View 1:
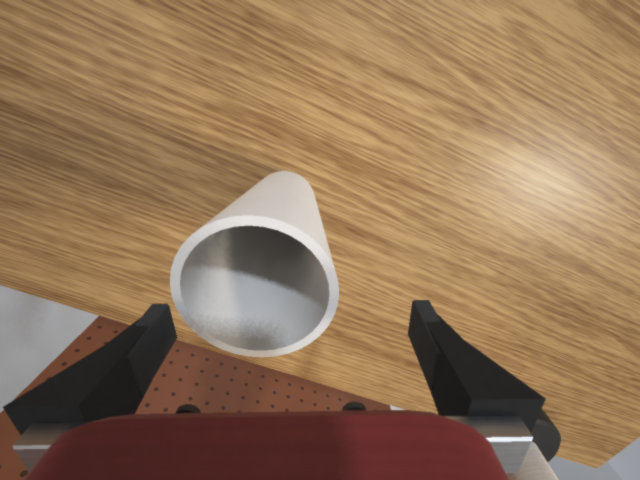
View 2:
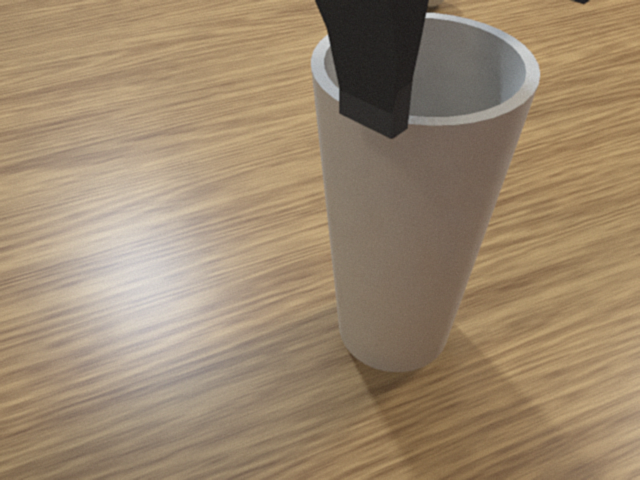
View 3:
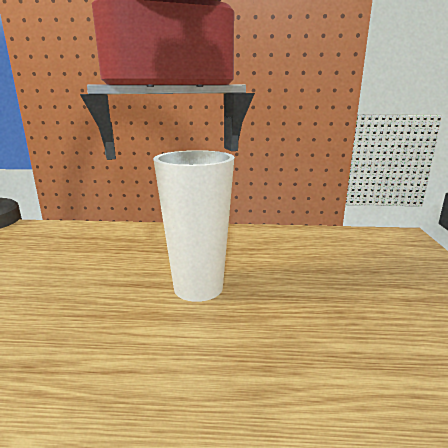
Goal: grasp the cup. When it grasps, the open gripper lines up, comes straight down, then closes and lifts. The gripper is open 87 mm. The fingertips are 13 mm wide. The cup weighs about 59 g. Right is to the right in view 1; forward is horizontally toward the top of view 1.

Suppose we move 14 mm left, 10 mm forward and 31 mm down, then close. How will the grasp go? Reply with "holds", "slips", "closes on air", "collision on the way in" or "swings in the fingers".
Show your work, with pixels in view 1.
Open fingertips: (168, 257) and (362, 255)
Their height above the table: 84 mm
Way in: clear.
The fingers overlap it by 29 mm from their tips.
Width at the pads: 58 mm
Once gripped, the pads press on it about 5° from head-on.
Weight: about 59 g
Center of mass: (275, 232), 2 mm horizontally from the middle of where it's gripped
The pads can hold that.
Answer: holds
